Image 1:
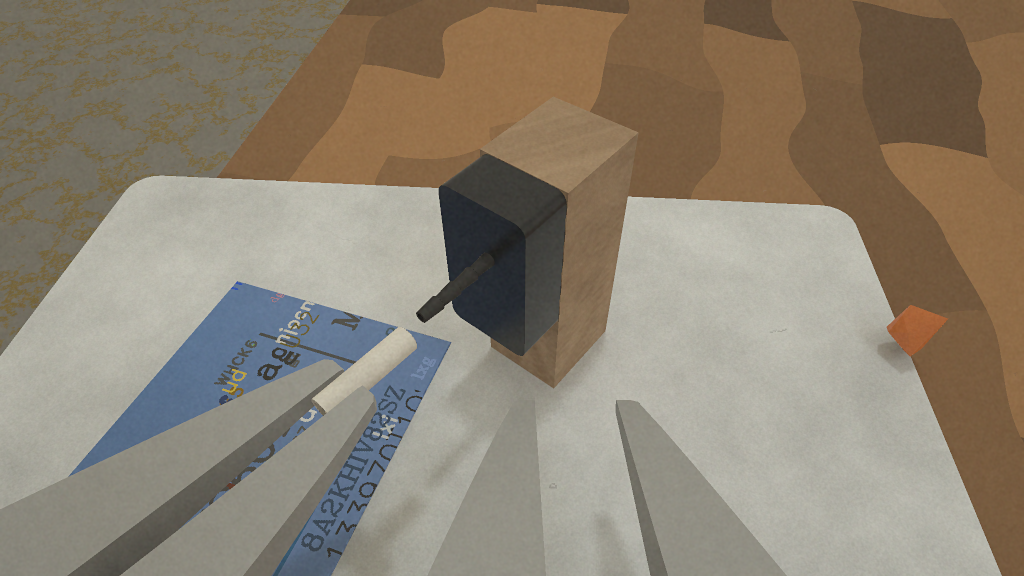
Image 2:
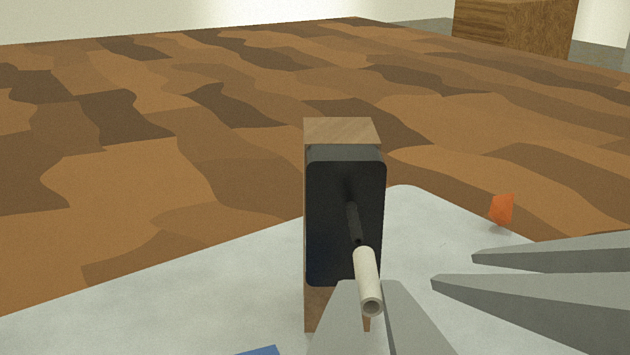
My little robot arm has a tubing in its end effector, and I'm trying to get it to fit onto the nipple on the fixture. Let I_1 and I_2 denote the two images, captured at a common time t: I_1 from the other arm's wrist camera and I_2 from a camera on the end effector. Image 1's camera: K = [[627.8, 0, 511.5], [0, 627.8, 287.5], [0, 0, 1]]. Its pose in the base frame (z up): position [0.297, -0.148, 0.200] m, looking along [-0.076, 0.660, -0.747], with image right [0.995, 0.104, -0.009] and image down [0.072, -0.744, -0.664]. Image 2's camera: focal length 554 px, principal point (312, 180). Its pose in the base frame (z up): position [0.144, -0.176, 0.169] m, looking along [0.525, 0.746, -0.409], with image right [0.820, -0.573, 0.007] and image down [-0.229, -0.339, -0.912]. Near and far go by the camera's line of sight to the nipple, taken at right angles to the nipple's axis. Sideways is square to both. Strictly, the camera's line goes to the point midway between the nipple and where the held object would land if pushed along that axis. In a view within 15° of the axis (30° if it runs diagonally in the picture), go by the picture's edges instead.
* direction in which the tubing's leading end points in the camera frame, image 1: [0.65, -0.59, 0.48]
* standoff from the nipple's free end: 7 mm
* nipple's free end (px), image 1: (420, 317)
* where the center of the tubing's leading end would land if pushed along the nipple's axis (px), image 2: (361, 245)
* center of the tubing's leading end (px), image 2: (363, 254)
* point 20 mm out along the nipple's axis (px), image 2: (364, 272)
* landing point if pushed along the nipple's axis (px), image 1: (424, 322)
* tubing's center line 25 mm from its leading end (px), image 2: (370, 298)
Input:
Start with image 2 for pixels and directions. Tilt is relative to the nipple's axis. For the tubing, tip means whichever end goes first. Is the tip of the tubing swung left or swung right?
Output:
It's swung right.
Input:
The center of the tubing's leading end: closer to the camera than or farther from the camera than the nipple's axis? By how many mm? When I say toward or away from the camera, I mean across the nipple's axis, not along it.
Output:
farther, 2 mm
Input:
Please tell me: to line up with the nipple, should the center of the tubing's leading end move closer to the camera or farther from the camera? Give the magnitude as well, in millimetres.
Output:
closer, 2 mm
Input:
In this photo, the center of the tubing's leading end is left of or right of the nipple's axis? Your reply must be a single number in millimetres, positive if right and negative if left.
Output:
+1
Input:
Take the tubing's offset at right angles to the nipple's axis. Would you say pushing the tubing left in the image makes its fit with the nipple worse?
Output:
No
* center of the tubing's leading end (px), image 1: (408, 337)
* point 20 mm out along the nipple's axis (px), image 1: (366, 364)
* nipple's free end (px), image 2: (358, 241)
